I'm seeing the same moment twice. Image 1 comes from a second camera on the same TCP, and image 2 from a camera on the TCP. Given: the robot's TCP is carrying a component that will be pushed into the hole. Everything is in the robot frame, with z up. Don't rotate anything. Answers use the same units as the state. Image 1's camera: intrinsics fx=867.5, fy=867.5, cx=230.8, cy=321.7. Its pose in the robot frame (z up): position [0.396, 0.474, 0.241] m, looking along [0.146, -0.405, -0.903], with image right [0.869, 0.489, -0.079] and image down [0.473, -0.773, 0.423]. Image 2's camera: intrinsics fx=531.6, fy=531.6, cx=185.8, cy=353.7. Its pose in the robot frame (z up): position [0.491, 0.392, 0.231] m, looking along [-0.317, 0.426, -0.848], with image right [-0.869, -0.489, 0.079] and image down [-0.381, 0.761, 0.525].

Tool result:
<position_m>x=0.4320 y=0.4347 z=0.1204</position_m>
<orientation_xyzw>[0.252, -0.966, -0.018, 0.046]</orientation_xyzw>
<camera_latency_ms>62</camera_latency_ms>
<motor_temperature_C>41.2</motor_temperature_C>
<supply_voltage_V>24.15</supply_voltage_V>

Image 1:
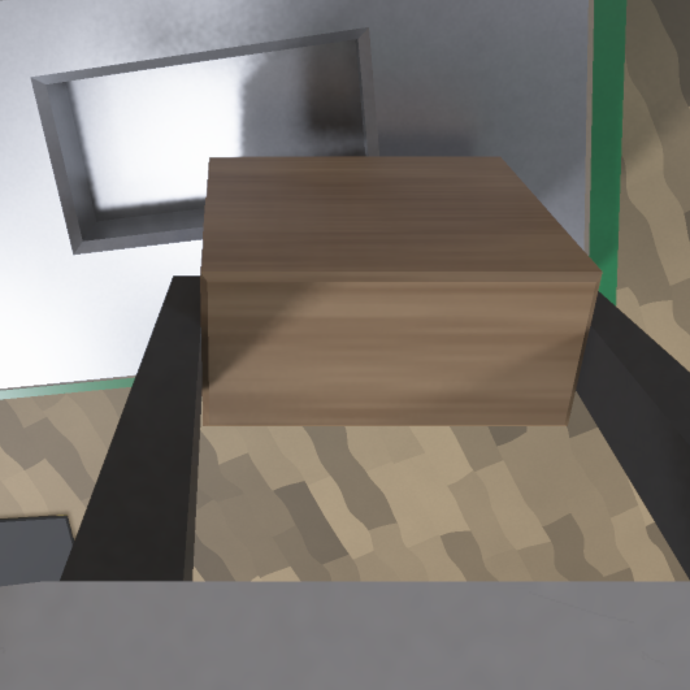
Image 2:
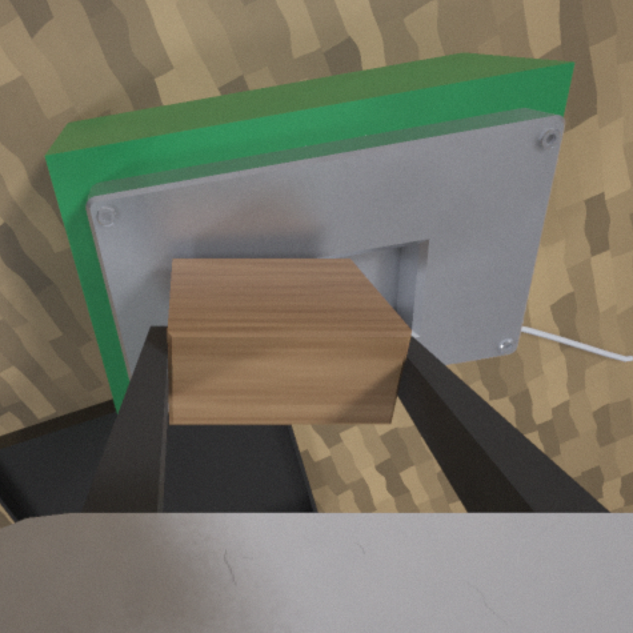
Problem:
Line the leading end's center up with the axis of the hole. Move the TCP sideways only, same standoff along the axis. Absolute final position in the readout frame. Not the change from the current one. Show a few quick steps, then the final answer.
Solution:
Now at x=0.4320 y=0.4347 z=0.1204
Move by x=-0.0275 y=-0.0044 z=0.0000
x: 0.4320 - 0.0275 = 0.4045
y: 0.4347 - 0.0044 = 0.4303
z: 0.1204 + 0.0000 = 0.1204
Answer: x=0.4045 y=0.4303 z=0.1204
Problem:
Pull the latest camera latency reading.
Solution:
62 ms
